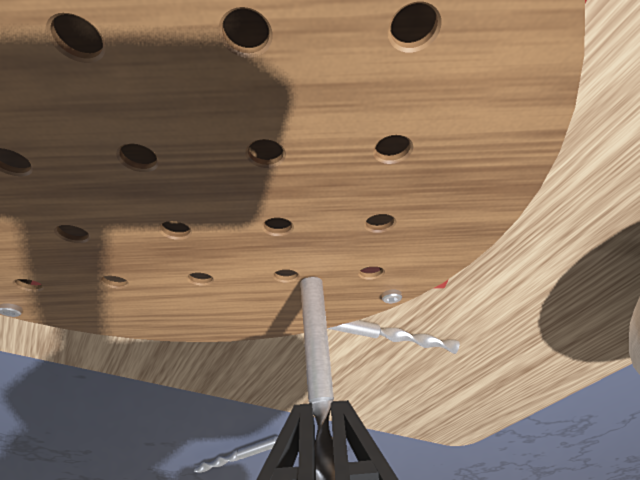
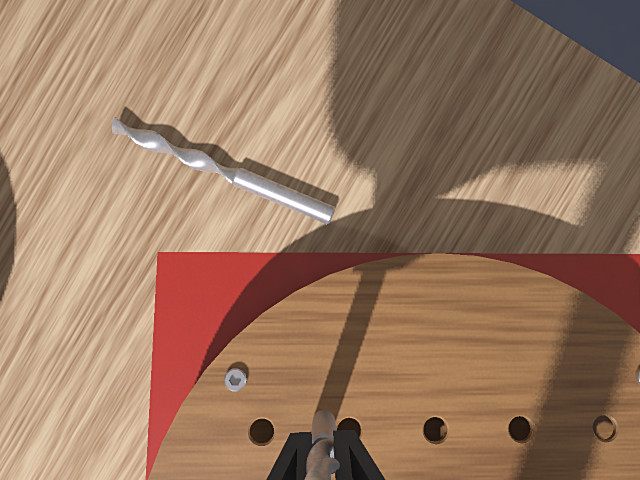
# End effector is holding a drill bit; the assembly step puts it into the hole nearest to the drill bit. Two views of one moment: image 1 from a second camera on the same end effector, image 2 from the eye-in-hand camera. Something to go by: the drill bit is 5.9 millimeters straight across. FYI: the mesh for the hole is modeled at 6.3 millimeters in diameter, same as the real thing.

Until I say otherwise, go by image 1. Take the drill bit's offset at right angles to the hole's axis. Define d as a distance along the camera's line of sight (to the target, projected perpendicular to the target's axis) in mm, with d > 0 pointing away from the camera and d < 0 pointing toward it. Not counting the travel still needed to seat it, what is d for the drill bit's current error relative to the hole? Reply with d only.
2.1
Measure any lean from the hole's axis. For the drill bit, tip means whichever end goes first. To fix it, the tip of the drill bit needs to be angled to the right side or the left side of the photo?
It needs to be angled to the right side.
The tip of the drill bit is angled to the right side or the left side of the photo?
It is angled to the left side.
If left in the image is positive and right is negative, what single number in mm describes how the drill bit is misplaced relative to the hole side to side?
-6.7 mm
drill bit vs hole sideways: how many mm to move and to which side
6.7 mm, left
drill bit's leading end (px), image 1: x=311, y=280
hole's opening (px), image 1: x=286, y=276
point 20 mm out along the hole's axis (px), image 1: x=285, y=350
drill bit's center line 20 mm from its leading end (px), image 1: x=317, y=353
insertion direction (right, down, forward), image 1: [-0.03, -0.84, 0.55]
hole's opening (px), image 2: x=349, y=430
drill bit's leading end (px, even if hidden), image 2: x=323, y=421
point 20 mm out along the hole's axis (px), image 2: x=358, y=448
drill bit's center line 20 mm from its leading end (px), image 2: x=323, y=437
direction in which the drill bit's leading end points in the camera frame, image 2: [0.01, 0.17, 0.99]
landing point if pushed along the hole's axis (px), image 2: x=323, y=421
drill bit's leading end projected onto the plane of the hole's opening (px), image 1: x=311, y=279
